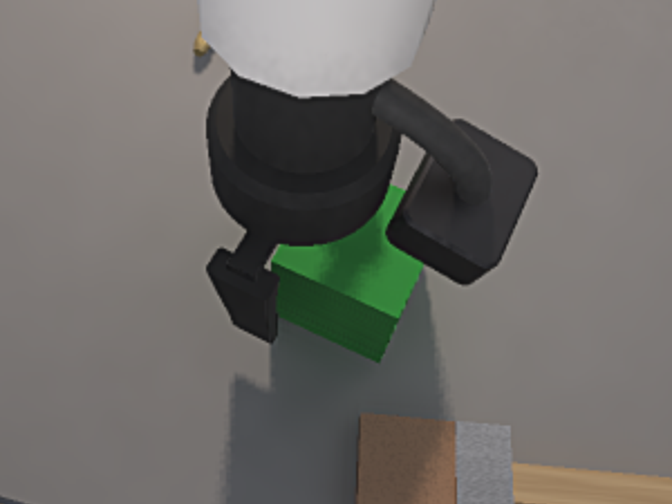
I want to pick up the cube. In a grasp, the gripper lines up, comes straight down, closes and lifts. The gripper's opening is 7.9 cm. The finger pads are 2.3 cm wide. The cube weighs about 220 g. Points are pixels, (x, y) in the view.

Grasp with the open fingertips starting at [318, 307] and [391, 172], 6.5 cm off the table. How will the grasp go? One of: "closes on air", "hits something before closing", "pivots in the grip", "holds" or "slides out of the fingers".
closes on air
